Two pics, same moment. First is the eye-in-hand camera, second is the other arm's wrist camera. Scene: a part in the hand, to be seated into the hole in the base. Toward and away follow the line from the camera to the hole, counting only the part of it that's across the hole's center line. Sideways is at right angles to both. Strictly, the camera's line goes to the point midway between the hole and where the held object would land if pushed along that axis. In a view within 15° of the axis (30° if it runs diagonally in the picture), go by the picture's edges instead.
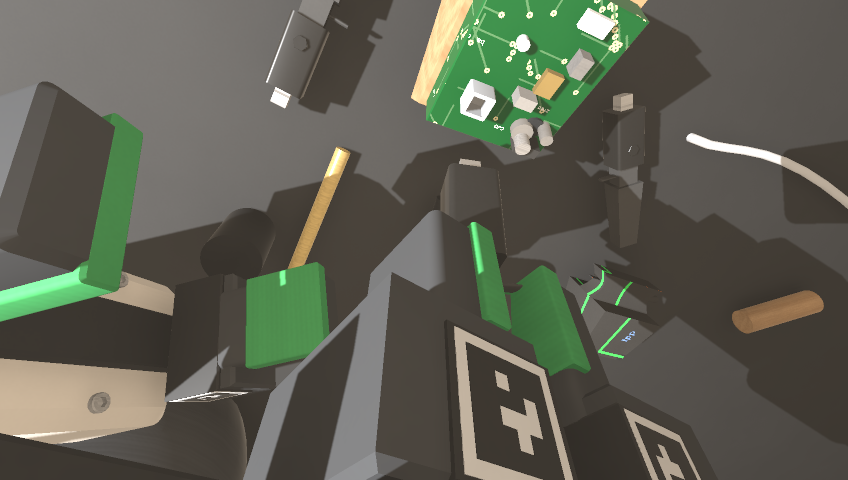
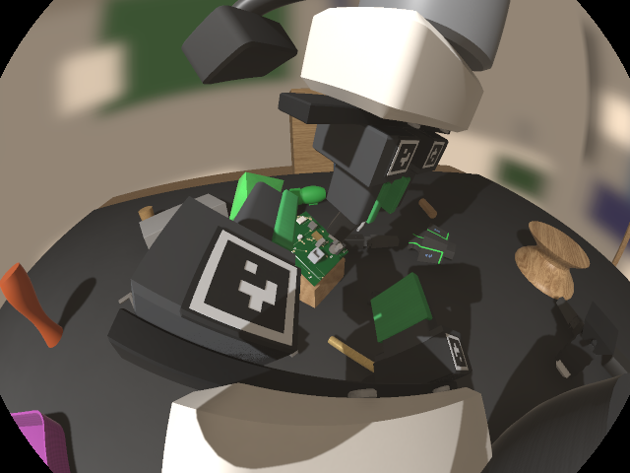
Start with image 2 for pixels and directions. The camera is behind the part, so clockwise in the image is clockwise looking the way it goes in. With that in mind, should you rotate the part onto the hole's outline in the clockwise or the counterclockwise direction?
Rotate it in the clockwise direction.
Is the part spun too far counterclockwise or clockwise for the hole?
Counterclockwise
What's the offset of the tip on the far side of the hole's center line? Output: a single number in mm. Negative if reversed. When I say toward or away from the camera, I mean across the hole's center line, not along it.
-4.2
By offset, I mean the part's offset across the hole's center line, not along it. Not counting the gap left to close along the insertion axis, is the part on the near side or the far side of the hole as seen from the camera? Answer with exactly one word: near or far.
near
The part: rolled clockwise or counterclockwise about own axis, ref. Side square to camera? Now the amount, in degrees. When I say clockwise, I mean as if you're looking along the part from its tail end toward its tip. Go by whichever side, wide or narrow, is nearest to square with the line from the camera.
Unclear from this view: probably between 0° and 44° counterclockwise. A closer look or another angle would help.
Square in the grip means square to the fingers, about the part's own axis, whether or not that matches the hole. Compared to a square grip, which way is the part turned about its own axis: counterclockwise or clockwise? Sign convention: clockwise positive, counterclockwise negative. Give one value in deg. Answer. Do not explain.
-27
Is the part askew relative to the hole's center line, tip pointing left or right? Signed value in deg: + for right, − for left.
-2
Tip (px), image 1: (467, 166)
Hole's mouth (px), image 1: (478, 107)
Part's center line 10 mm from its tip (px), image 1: (469, 194)
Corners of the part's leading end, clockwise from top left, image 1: (460, 158), (480, 161), (474, 175), (455, 172)
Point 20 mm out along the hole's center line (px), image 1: (482, 150)
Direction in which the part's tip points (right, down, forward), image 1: [0.03, -0.83, 0.56]
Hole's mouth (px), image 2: (317, 253)
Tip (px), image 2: (332, 236)
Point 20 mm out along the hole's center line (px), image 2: (329, 238)
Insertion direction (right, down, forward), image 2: [-0.40, 0.58, 0.71]
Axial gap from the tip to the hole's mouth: 26.8 mm
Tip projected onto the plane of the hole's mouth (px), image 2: (316, 257)
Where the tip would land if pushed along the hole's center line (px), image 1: (464, 107)
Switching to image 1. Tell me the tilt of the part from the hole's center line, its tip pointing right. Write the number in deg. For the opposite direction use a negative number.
1
